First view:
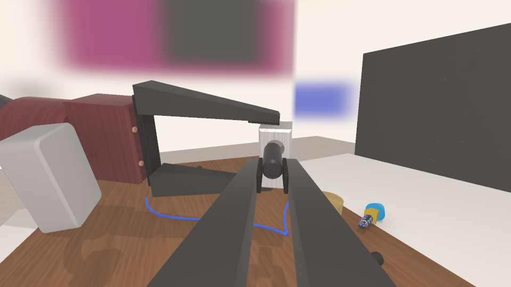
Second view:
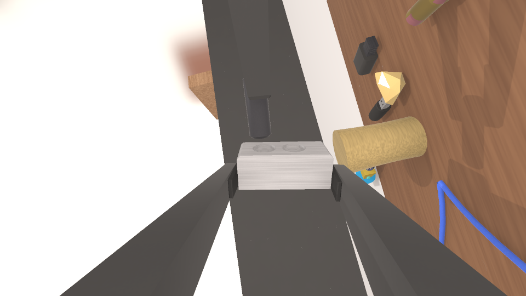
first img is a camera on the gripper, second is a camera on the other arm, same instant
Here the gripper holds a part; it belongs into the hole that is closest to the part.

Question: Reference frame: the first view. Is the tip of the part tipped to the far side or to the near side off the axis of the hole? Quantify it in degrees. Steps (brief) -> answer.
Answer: Tip at x=272, y=150
30 mm back along its center line: x=272, y=166
If it were straight, that would be at x=268, y=169
The difference has a component of 4.1 px to the near side
At about 1.31 px/mm, that's 4.1 / 1.31 = 3.1 mm
Its back end leans asin(3.1 / 30) = 6° that way, so its tip points to the far side
Answer: Far side, 6 deg
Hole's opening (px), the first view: x=275, y=148
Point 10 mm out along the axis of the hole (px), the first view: x=274, y=153
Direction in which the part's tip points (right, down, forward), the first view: [0.08, -0.32, 0.94]
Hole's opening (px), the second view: x=264, y=147
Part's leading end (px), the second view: x=260, y=136
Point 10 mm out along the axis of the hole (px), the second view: x=263, y=133
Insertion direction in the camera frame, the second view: [0.02, 0.93, 0.37]
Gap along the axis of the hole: 8.1 mm
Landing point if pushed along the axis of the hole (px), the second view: x=261, y=148
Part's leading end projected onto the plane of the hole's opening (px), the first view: x=273, y=146
